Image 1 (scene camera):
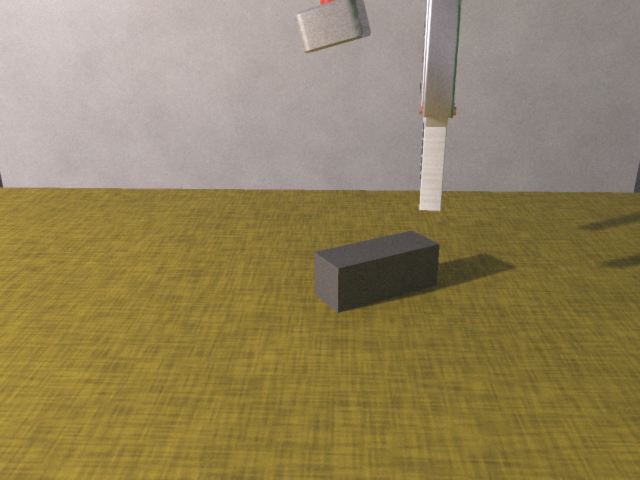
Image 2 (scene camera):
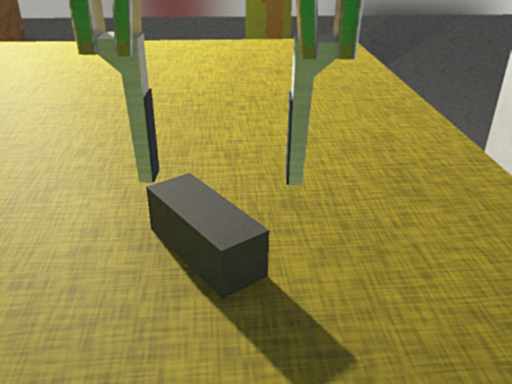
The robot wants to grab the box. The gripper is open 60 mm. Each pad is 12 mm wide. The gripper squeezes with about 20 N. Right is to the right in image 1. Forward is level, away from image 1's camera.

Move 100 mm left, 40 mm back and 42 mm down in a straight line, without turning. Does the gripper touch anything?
No.
